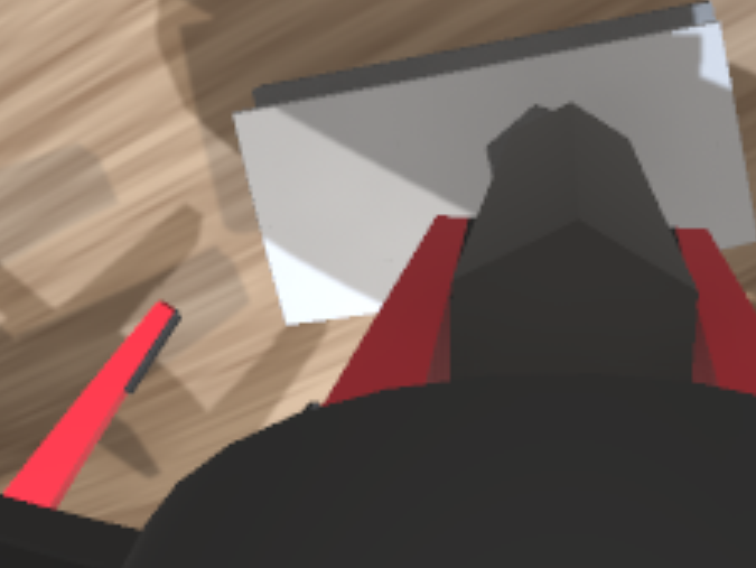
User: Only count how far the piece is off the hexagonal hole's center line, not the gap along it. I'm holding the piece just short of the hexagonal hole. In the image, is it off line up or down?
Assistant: up

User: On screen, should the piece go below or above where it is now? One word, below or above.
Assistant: below

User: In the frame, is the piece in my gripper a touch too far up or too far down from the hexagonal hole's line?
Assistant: up

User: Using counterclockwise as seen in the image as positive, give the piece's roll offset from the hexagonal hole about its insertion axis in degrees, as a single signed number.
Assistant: -14

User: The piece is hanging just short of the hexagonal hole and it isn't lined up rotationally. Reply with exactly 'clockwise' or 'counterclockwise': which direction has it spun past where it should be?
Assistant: clockwise

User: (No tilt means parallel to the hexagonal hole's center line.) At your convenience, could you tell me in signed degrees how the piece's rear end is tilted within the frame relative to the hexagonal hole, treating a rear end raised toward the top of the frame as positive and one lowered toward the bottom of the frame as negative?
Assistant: +2°

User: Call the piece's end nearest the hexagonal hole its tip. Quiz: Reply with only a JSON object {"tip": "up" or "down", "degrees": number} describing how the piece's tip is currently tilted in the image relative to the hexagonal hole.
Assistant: {"tip": "down", "degrees": 2}

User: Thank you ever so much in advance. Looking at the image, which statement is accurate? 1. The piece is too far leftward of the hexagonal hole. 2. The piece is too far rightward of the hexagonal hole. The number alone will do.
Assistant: 2

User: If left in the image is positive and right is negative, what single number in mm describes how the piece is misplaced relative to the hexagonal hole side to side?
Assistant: -5 mm
